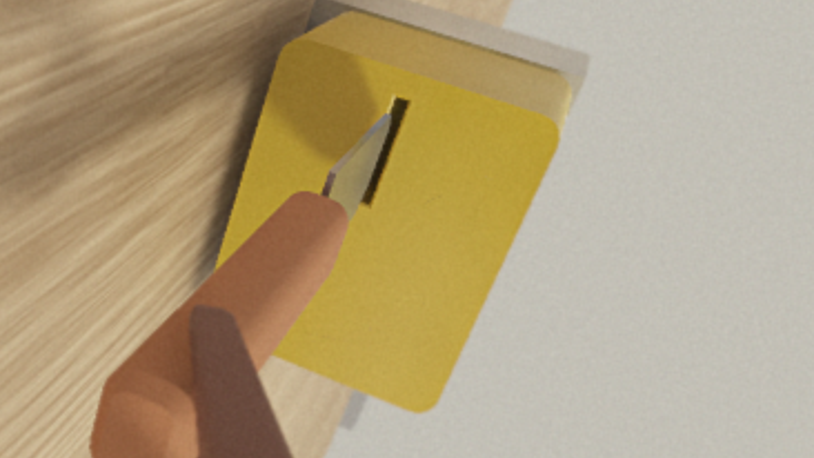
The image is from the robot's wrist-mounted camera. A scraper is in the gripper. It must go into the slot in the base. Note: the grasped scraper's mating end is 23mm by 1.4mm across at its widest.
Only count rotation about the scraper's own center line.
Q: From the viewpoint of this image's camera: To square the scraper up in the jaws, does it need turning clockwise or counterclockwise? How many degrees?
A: 0 degrees
